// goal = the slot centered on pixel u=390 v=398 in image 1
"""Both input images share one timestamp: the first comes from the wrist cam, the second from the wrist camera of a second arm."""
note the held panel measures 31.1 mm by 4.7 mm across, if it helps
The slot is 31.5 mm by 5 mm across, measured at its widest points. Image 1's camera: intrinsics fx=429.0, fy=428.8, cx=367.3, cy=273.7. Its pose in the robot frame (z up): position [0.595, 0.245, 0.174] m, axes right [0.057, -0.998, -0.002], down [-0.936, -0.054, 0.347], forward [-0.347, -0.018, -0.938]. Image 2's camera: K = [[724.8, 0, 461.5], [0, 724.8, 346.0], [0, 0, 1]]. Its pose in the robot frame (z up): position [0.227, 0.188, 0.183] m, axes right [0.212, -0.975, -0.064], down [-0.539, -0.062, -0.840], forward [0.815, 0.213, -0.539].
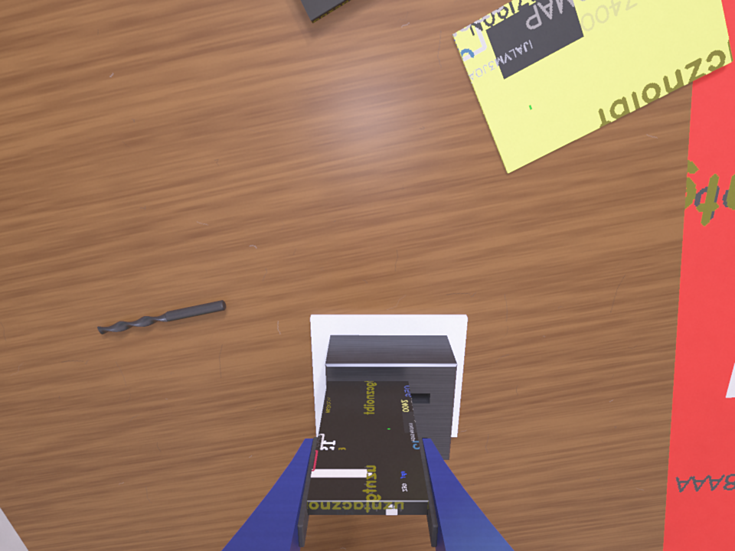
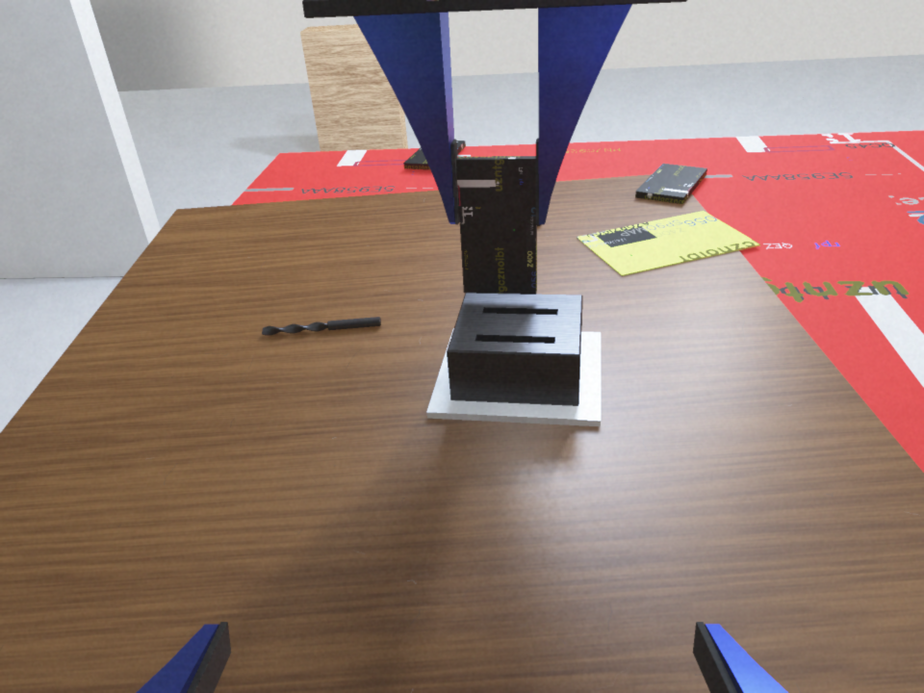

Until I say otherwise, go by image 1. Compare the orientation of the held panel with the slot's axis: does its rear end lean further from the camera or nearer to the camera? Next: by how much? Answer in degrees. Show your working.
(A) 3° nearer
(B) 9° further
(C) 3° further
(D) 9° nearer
If it were straight, the held panel would be seen about 35° from end-on
It's seen about 32° from end-on
Its rear end leans 35 - 32 = 3° nearer to the camera, so its tip points further from the camera
=> A
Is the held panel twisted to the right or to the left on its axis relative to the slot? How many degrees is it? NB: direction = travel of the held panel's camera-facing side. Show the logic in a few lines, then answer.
Across its tip, its midline runs from (327, 386) to (408, 386)
Matched to the slot, that would run from (327, 386) to (408, 386)
So it's rolled about 0°
=> 0°
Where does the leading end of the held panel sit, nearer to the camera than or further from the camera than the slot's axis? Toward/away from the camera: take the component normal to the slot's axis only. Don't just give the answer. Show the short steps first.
Image 1: tip at (367, 386), slot at (390, 398)
Image 2: tip at (500, 291), slot at (520, 311)
Let g be the gap along the axis, d the offset away from image 1's camera, and s the offset to the right in image 1
s ≈ -8.9 mm
In image 1 it looks -5.1 mm out along the axis: 0.6 g + 0.8 d + 0.03 s = -5.1
In image 2 it looks 8.6 mm out along the axis: 0.87 g - 0.5 d - 0.03 s = 8.6
Solving: g = 4.3 mm, d = -9.2 mm
=> Nearer
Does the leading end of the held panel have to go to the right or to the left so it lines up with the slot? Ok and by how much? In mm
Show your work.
Tip at (367, 386), slot at (390, 398)
Gap along the axis ≈ 4.3 mm
Pushed straight in, it lands at (367, 379)
Its miss has a component of 22.3 px to the left
Scale that way ≈ 2.51 px/mm
Offset = 22.3 / 2.51 = 8.9 mm
=> Right, 8.9 mm
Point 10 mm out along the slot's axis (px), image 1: (392, 414)
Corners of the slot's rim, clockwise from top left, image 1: (351, 393), (430, 393), (429, 403), (351, 403)
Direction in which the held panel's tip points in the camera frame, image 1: [0.00, -0.29, 0.96]
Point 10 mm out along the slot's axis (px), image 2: (519, 290)
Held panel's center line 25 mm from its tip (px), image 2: (498, 236)
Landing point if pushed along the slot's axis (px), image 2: (500, 300)
